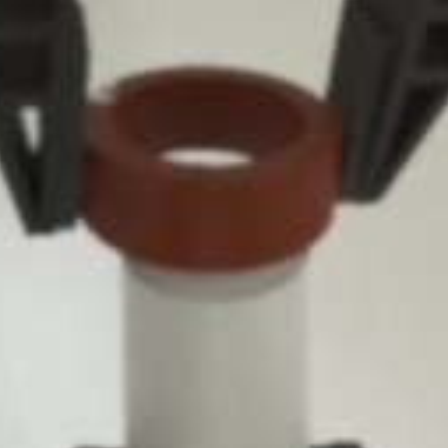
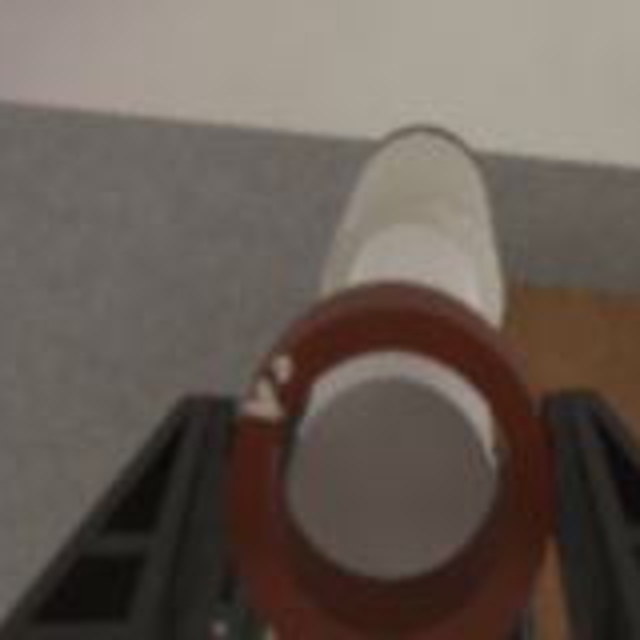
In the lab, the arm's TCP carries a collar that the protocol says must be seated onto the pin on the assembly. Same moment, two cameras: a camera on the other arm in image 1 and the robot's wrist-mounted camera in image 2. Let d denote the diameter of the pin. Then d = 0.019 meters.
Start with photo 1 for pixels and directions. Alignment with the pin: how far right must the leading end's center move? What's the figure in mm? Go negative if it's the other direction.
+1.0

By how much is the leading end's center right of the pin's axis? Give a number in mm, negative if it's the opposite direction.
-1.0

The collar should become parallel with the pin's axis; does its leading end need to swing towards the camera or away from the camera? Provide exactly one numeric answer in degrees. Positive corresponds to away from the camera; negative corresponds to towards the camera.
+1

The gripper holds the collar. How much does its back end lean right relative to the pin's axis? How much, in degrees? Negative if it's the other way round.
+3

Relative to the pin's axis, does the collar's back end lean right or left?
right

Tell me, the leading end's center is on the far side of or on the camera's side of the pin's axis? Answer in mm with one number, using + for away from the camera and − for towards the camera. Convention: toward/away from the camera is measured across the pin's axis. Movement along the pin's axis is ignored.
+4.6
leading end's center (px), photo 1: (205, 197)
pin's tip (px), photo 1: (215, 241)
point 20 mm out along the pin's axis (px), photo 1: (214, 46)
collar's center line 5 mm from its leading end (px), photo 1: (207, 151)
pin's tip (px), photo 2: (391, 495)
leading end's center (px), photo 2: (390, 445)
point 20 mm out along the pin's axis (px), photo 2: (378, 625)
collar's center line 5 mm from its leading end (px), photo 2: (390, 470)
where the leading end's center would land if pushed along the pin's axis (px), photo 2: (391, 436)
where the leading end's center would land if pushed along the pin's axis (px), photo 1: (205, 216)
